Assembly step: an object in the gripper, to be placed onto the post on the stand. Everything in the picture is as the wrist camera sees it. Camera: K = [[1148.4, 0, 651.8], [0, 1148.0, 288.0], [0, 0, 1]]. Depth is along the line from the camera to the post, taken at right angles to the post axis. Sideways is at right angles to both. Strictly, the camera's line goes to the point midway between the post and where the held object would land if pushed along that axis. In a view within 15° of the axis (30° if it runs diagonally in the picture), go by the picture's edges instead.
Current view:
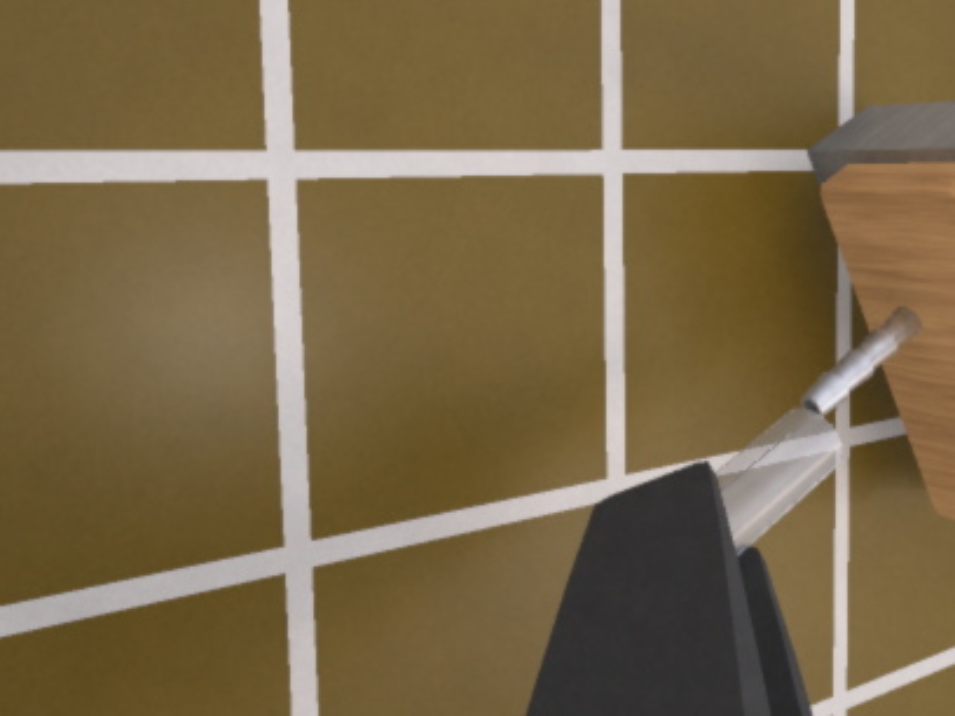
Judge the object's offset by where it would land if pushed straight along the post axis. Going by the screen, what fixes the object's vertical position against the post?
Bring it higher

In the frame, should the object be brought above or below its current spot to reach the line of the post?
Above

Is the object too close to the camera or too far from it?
Too close

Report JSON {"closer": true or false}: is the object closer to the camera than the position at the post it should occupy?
{"closer": true}

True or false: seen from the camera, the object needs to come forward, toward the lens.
False

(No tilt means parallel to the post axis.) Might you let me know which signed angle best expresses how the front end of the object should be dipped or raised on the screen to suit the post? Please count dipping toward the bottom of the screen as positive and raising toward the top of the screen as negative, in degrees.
-1.6°

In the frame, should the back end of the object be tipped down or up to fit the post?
down

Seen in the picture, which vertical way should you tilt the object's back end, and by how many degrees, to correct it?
Down, 1.6°

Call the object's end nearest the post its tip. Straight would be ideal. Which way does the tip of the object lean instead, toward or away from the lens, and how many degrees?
Away from the lens, 10.1°

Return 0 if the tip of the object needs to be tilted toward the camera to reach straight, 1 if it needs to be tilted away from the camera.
0

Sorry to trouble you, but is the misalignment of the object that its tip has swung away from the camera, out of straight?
Yes
